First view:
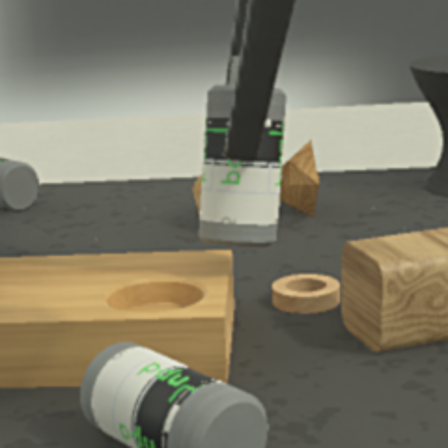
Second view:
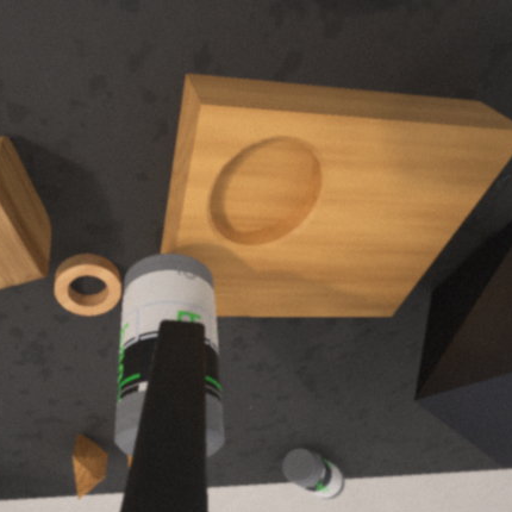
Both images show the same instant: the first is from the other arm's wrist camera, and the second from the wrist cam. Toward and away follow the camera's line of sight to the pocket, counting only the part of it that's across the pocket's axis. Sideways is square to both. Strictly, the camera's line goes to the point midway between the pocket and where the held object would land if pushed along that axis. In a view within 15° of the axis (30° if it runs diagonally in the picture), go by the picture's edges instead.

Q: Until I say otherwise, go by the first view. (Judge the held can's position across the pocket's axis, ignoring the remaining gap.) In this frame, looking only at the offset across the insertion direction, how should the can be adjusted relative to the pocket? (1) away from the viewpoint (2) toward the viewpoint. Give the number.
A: 2

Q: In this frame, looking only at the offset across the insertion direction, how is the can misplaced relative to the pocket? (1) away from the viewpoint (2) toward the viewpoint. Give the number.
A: 1

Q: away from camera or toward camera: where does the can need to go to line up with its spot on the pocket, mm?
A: toward camera, 20 mm

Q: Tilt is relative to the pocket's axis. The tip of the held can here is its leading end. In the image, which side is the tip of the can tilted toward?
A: Left

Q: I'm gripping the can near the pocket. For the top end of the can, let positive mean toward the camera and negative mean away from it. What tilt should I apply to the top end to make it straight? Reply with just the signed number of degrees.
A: 11.5

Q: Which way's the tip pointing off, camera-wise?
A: Toward the camera.

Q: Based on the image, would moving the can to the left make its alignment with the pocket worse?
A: No

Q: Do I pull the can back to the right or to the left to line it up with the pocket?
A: left

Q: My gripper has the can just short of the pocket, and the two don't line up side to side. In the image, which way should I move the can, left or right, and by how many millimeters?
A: Left, 30 mm
